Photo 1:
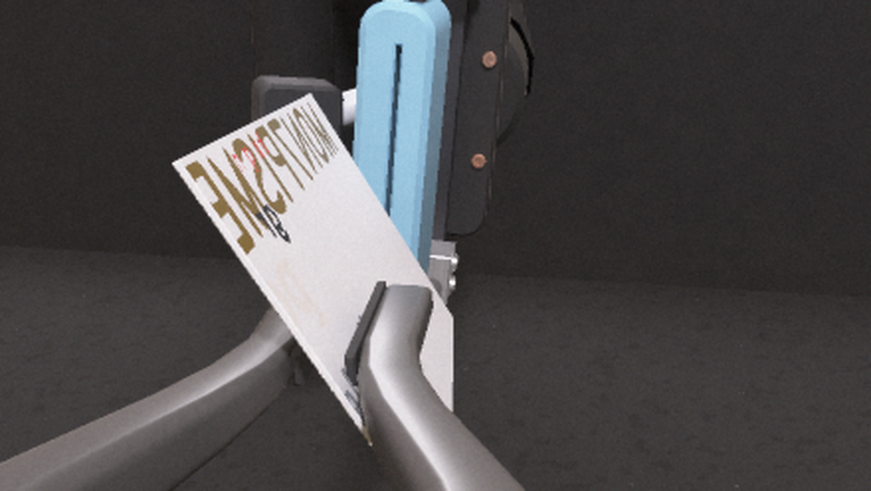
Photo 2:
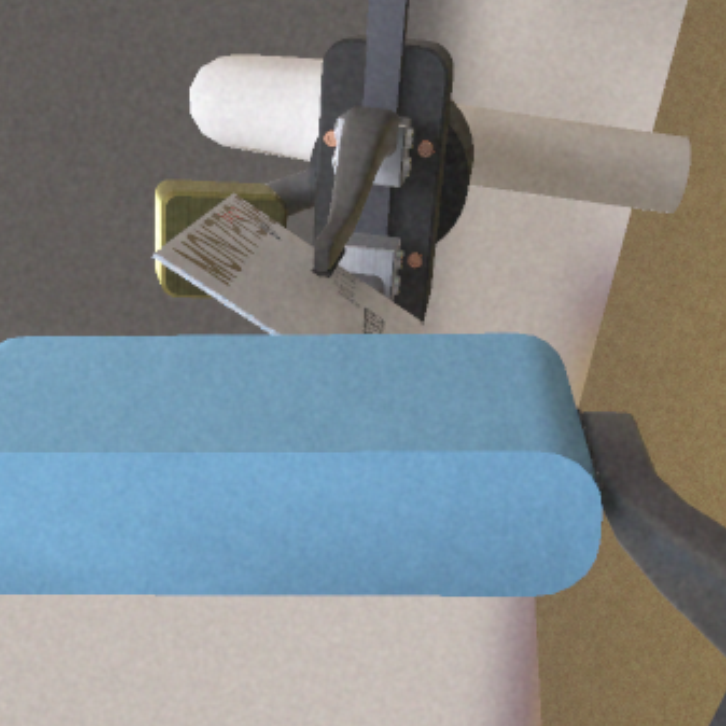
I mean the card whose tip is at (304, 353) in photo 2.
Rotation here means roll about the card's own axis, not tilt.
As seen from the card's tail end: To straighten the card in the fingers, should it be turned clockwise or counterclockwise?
Clockwise

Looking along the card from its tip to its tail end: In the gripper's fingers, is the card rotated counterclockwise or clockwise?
Clockwise

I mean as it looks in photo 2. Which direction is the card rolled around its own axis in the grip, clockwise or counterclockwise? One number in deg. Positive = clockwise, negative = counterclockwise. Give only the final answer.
+30

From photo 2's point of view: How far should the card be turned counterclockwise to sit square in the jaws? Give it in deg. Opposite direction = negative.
+30
